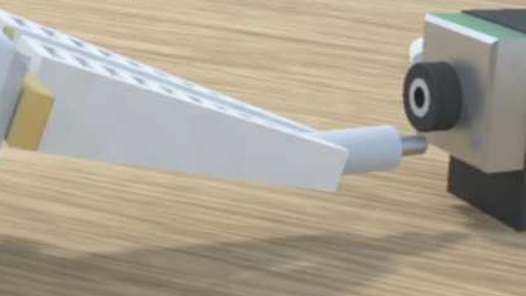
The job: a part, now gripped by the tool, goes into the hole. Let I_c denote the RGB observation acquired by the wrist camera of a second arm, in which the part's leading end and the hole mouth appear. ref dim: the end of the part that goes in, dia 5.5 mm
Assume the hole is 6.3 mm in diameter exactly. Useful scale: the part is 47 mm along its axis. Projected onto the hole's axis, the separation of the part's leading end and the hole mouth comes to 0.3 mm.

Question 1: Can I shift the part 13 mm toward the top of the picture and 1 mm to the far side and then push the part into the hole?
Not yet. Swing the part's tail end 3 degrees to the far side, pivoting on its tip. Then make that move, and slide it straight in.
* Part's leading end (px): (423, 144)
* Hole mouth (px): (419, 97)
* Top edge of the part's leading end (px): (423, 137)
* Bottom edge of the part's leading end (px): (424, 151)
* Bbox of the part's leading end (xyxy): [420, 137, 427, 151]
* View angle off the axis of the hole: 60 degrees
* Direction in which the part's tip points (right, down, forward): [0.81, -0.07, 0.58]
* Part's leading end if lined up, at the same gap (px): (418, 97)
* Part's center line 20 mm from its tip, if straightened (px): (358, 149)
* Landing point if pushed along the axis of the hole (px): (424, 144)
